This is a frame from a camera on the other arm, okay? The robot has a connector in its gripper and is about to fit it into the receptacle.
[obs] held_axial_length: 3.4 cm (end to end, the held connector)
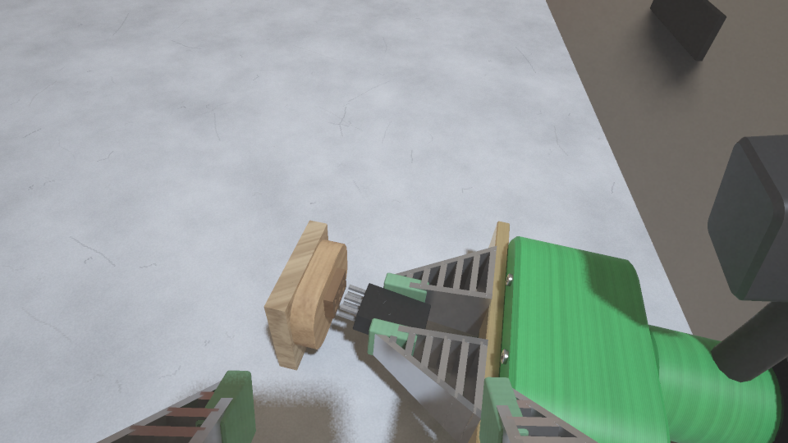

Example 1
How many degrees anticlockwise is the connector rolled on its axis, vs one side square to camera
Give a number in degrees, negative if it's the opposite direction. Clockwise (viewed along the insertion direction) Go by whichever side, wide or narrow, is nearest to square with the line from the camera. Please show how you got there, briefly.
Across its tip, its midline runs from [339, 311] to [348, 288]
Square to the camera, that would run from [338, 313] to [348, 286]
So it's rolled about 33° clockwise
=> -33
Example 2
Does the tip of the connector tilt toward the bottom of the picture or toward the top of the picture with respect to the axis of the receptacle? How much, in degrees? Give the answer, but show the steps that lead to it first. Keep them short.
Tip at [343, 299]
30 mm back along its center line: [413, 324]
If it were straight, that would be at [415, 316]
The difference has a component of 9.1 px toward the bottom of the picture
At about 2.53 px/mm, that's 9.1 / 2.53 = 3.6 mm
Its back end leans asin(3.6 / 30) = 7° that way, so its tip points toward the top of the picture
=> up, 7°
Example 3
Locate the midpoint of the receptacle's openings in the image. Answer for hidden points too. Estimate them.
[339, 293]
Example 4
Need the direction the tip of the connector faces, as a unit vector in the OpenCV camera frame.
[-0.94, -0.33, 0.03]
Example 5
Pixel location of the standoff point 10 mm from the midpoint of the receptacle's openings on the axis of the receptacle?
[363, 299]
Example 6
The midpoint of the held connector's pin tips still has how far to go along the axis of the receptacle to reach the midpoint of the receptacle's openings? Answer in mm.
2.8 mm
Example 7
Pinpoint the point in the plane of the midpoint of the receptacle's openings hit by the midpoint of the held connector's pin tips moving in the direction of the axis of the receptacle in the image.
[337, 298]
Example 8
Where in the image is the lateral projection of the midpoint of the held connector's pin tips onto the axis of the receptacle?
[346, 295]
